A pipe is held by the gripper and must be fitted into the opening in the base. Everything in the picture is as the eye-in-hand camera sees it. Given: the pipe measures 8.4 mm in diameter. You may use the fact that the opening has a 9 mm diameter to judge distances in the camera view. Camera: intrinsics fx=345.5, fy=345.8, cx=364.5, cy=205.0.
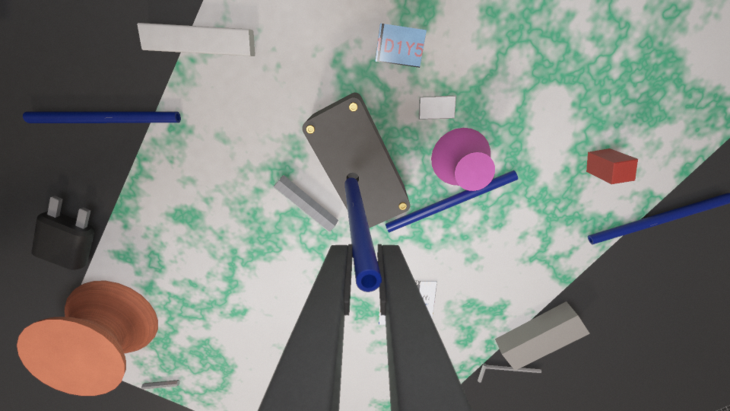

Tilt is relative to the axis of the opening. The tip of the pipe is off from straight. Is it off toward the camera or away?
away
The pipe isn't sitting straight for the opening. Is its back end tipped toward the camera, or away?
Toward
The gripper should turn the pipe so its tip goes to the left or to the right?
So the tip goes to the right.
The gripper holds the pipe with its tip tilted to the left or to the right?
The tip is tilted to the left.
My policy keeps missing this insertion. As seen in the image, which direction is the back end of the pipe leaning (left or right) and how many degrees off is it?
Right, 4.6 degrees
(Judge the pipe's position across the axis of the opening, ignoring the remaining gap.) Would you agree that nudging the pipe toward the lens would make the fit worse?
Yes
